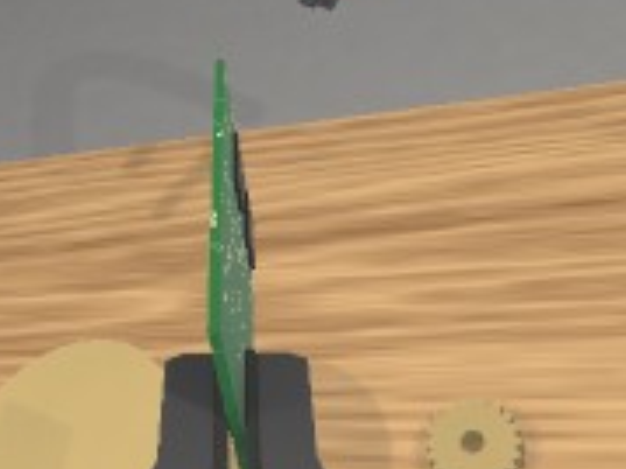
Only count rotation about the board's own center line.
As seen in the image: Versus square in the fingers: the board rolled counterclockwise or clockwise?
Counterclockwise

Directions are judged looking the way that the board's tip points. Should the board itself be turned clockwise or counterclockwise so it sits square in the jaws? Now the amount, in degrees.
8° clockwise
